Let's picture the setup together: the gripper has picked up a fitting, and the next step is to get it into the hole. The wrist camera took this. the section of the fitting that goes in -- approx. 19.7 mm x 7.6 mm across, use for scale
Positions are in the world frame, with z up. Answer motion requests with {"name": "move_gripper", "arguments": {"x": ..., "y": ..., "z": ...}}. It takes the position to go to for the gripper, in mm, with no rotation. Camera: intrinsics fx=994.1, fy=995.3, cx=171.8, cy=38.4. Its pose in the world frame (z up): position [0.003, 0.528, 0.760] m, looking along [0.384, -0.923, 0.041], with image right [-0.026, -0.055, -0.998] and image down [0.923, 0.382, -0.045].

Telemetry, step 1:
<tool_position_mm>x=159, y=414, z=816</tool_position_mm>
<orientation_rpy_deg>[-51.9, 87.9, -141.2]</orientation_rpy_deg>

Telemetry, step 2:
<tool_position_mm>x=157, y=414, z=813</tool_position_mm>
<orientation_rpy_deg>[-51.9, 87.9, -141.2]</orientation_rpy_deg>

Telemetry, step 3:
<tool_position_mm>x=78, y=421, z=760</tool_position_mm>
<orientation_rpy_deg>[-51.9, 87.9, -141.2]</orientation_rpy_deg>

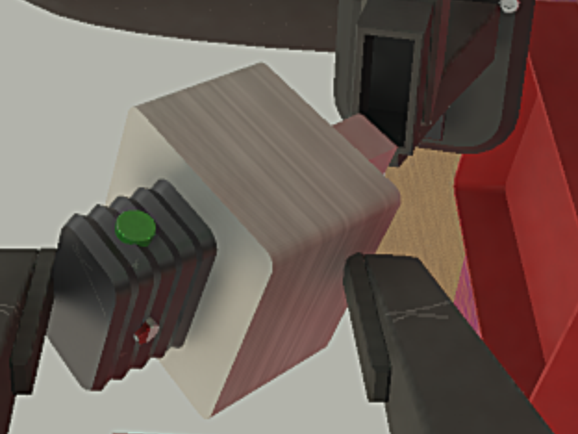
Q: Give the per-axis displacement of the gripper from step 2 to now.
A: x=-79, y=7, z=-53
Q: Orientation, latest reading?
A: [-51.9, 87.9, -141.2]
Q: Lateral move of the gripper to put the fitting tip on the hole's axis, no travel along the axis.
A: {"name": "move_gripper", "arguments": {"x": 76, "y": 421, "z": 760}}
